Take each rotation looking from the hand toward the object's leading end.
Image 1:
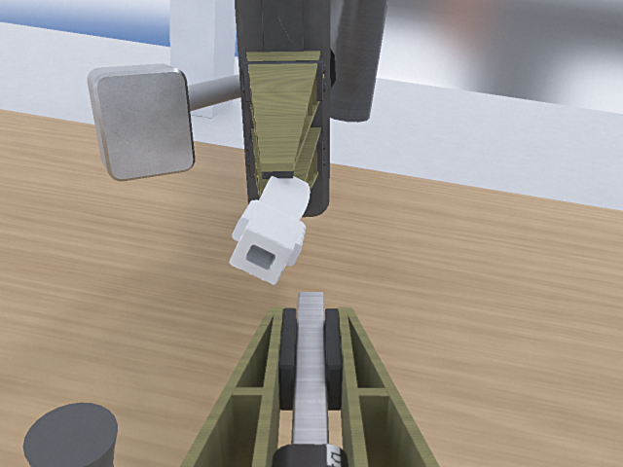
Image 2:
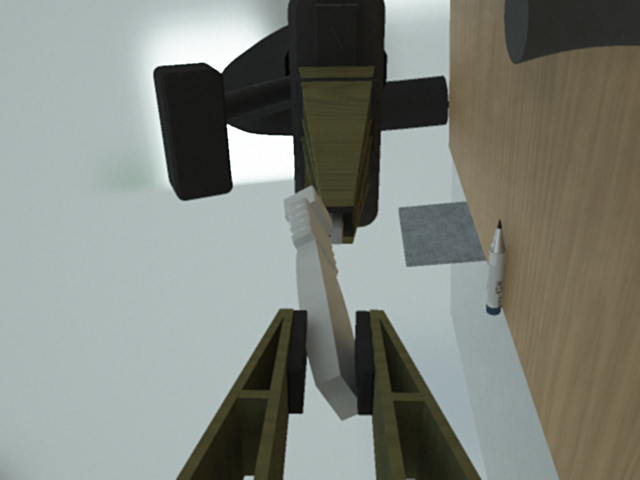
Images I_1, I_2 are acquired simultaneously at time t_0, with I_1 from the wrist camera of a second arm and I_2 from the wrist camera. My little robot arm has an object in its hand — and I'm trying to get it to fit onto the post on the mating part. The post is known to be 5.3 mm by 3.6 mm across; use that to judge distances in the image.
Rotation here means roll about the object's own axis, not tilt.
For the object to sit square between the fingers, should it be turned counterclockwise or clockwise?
clockwise
